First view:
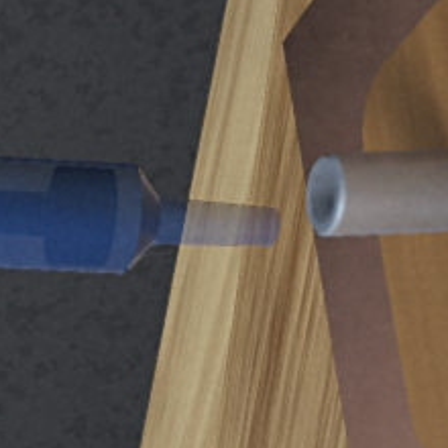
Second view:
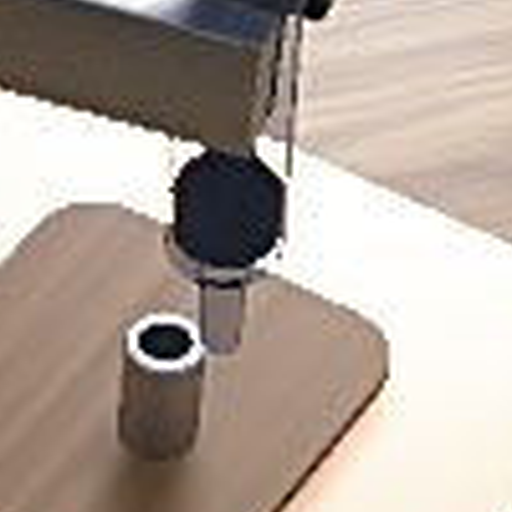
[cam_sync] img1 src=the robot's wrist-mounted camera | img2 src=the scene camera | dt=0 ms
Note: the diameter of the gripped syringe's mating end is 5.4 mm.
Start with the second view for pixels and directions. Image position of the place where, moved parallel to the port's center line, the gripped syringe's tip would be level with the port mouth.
(217, 359)
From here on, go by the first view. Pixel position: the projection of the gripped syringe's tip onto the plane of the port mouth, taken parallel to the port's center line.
(300, 225)
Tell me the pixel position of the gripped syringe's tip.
(273, 226)
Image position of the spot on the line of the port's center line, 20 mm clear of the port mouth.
(142, 202)
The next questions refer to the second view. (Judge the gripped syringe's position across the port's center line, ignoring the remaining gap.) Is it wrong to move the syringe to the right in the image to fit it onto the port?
Yes
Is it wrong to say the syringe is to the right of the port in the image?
No
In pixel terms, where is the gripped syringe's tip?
(219, 339)
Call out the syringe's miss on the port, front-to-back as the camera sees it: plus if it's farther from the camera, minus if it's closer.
-2.0 mm
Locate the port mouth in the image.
(165, 341)
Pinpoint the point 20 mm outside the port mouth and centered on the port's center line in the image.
(177, 210)
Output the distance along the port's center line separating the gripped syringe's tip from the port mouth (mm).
3.2
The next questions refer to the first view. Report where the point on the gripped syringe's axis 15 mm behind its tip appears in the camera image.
(141, 219)
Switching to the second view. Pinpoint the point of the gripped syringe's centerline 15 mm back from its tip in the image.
(224, 251)
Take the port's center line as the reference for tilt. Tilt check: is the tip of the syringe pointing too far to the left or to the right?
right
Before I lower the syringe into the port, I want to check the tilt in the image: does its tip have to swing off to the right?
No
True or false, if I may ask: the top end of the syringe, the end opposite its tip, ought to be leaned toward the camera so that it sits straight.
False
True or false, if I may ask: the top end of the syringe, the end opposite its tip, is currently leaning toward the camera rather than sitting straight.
True
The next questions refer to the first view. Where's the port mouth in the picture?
(322, 195)
